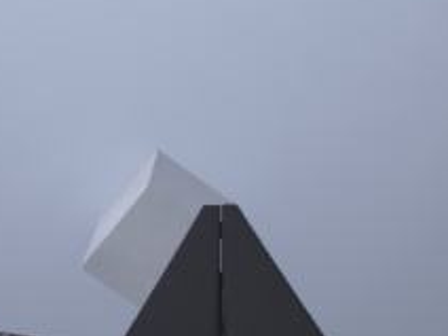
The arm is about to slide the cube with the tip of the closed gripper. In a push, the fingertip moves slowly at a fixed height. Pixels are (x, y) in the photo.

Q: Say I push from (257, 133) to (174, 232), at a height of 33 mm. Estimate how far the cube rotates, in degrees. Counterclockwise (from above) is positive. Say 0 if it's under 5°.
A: 0
